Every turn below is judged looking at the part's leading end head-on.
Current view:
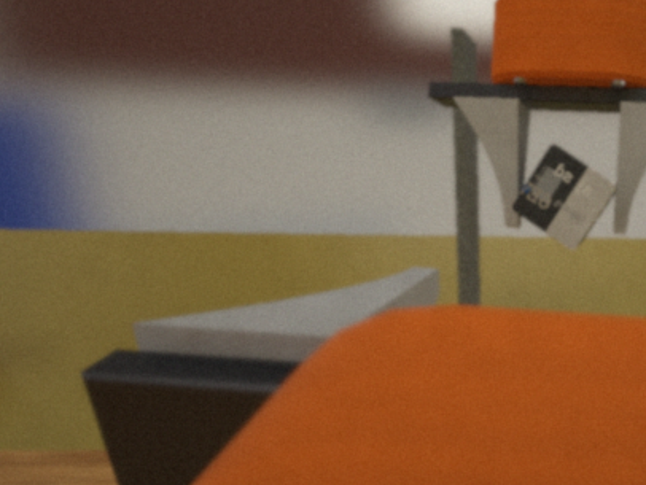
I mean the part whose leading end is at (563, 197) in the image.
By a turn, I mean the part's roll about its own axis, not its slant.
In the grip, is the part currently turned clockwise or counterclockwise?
Clockwise
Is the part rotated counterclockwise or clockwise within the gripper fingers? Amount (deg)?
Clockwise, 31°
